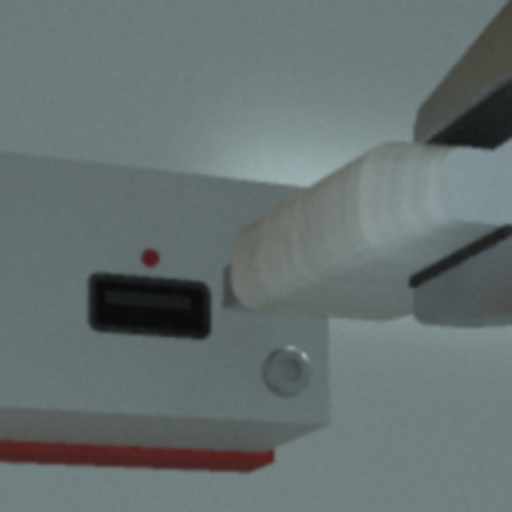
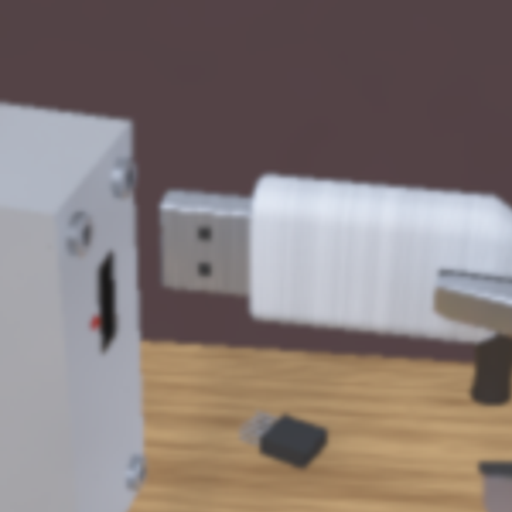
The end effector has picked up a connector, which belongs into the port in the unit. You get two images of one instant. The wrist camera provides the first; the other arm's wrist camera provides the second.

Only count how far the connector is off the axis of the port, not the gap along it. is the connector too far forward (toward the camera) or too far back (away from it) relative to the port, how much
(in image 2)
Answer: too far forward, 6.1 mm
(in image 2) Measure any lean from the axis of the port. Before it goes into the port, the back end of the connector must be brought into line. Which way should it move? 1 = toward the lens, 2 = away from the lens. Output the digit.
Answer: 1
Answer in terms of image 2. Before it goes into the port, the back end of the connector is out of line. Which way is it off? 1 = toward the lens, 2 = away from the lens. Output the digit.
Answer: 2
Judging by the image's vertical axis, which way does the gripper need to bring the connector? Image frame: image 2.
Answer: Down
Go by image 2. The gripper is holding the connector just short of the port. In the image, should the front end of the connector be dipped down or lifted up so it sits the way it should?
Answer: up
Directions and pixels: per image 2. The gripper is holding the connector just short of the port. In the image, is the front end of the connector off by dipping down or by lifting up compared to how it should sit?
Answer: down
